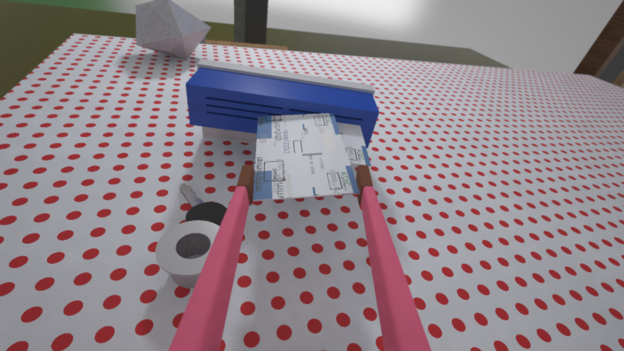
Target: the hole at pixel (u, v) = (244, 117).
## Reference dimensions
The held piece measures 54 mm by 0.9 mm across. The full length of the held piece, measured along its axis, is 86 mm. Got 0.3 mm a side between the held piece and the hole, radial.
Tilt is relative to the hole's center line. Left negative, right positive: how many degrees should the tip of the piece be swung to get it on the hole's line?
6°
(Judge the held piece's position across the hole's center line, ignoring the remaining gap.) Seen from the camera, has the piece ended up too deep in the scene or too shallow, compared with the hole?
Too shallow
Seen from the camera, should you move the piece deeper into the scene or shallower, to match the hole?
Deeper
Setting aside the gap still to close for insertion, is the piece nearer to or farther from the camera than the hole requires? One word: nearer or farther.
nearer
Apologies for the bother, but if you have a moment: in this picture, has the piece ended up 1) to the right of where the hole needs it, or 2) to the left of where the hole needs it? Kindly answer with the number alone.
1
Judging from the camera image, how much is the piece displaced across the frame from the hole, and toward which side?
35 mm toward the right
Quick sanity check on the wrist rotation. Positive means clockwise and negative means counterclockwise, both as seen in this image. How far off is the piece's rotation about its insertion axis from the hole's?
-9°
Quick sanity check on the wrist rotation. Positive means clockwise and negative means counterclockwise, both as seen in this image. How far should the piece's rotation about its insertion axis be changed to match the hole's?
9°
